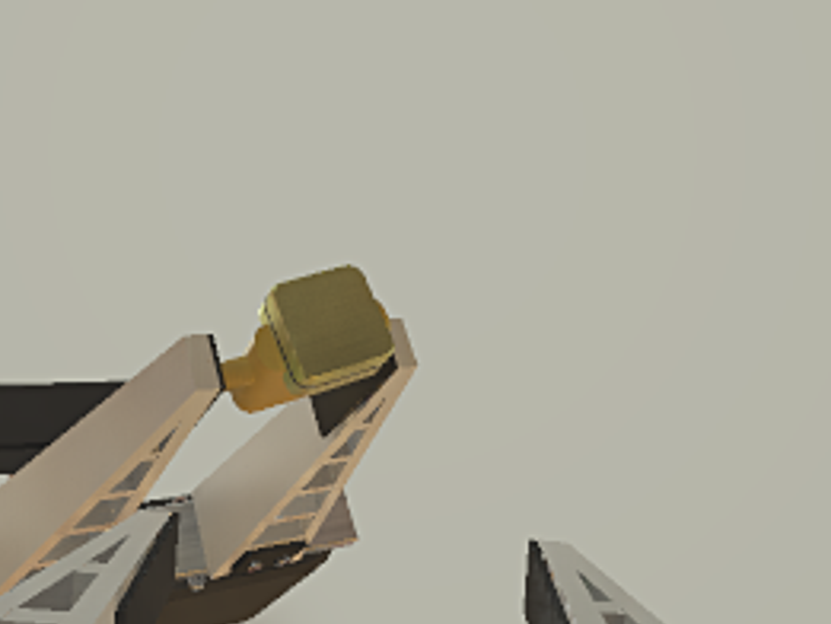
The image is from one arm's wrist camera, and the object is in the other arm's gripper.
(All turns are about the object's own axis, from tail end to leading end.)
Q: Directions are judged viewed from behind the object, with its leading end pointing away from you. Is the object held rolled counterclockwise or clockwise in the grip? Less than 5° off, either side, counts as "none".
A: clockwise

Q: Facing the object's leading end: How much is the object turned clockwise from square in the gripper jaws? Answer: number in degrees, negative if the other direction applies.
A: -8
